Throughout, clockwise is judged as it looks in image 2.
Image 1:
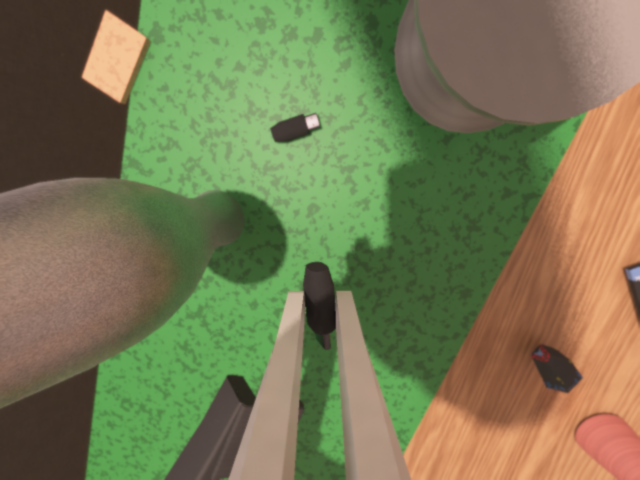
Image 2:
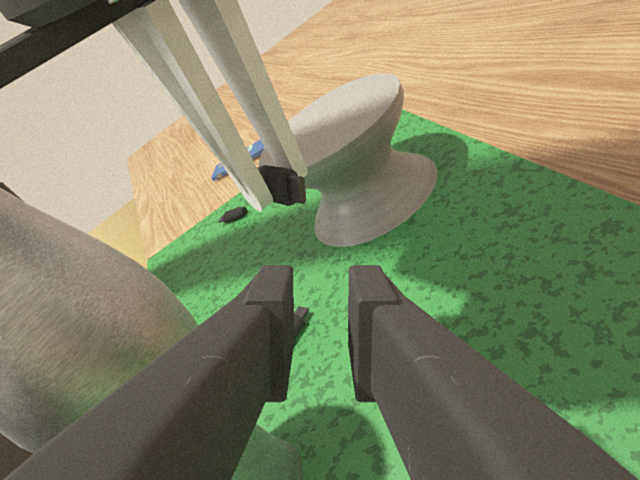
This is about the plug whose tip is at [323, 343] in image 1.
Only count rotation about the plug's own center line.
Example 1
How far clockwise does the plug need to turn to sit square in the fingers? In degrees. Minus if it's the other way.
-27.1
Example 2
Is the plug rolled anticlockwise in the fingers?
no
